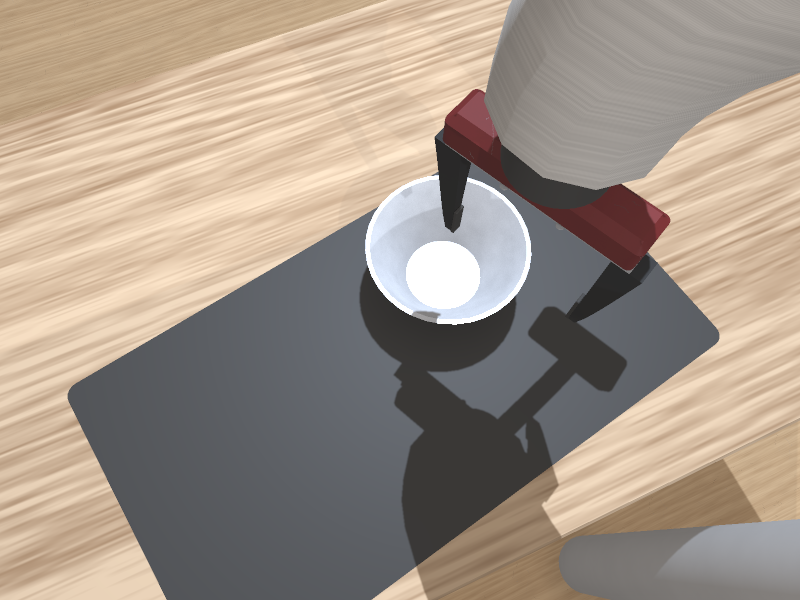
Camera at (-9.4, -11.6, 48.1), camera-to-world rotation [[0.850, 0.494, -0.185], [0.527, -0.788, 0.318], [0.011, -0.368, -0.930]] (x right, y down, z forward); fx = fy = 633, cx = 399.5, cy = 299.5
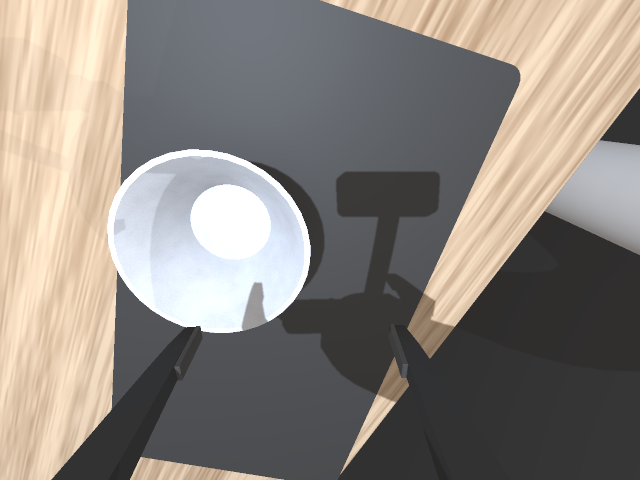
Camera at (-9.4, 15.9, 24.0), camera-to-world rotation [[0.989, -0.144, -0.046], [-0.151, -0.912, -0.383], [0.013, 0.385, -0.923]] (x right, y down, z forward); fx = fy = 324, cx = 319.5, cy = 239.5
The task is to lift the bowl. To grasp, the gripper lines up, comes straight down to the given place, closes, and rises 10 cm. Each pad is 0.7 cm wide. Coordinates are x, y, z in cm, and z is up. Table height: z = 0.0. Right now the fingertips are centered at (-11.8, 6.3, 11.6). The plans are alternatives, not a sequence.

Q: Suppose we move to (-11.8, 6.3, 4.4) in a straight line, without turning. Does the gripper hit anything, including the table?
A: No.

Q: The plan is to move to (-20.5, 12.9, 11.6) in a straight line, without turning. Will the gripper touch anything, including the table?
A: No
